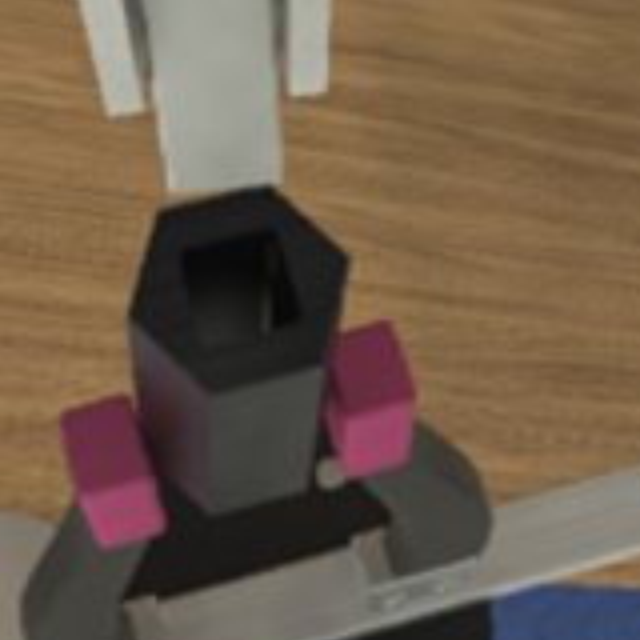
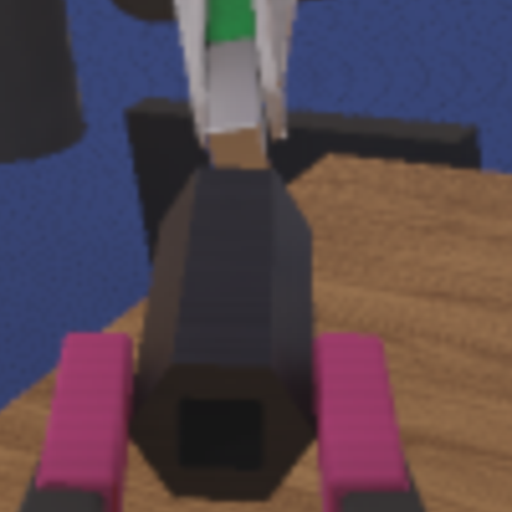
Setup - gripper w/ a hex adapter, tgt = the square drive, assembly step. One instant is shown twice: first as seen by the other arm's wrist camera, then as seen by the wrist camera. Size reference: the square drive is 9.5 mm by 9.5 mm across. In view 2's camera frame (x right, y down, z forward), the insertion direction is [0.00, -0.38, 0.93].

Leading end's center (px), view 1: [239, 286]
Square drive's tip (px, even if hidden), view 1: [221, 138]
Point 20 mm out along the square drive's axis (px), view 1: [230, 222]
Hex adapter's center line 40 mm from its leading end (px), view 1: [236, 404]
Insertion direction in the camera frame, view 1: [-0.03, -0.42, -0.91]
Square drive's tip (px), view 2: [236, 152]
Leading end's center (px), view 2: [235, 224]
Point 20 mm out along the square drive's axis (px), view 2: [237, 210]
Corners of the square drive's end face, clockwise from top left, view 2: [207, 133], [257, 126], [264, 170], [216, 177]
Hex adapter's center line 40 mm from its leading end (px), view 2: [223, 395]
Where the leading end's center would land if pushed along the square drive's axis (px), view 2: [235, 136]
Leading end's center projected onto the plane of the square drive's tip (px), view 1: [227, 170]
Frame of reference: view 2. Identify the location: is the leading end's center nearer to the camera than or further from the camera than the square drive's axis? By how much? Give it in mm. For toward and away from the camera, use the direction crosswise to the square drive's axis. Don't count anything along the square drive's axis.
Nearer, 3 mm
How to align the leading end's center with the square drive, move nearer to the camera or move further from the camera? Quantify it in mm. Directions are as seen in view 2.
Further, 3 mm
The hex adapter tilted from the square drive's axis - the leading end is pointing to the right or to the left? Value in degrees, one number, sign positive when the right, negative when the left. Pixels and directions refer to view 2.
2
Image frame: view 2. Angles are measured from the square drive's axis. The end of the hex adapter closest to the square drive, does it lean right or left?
It leans right.
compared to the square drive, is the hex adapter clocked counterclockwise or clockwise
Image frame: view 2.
clockwise
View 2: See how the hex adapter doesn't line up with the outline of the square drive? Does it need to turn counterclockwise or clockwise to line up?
counterclockwise
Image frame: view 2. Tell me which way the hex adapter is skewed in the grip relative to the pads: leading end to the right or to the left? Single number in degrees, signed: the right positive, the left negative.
2
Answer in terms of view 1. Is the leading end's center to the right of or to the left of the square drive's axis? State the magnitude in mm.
0 mm
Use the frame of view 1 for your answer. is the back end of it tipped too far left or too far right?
left
